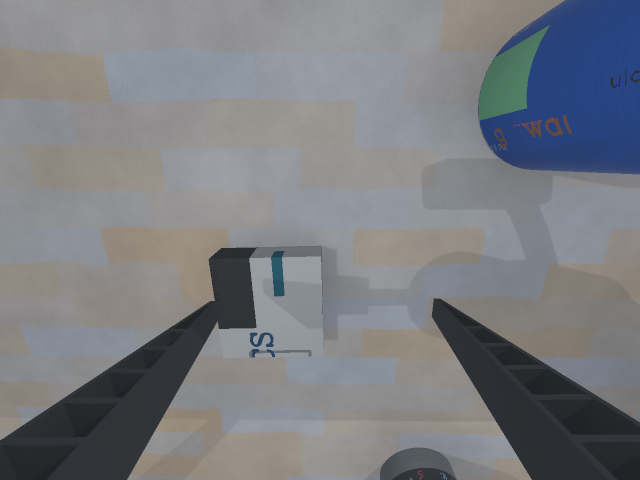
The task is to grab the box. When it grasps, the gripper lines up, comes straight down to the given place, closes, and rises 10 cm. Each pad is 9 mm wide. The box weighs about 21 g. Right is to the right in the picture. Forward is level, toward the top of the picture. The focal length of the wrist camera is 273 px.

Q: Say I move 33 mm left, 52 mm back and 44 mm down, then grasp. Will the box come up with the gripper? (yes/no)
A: yes

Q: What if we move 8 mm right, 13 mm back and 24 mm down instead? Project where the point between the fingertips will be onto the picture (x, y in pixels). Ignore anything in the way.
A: (338, 306)

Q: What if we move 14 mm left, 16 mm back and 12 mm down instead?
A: (296, 324)

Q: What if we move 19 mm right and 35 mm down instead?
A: (357, 277)
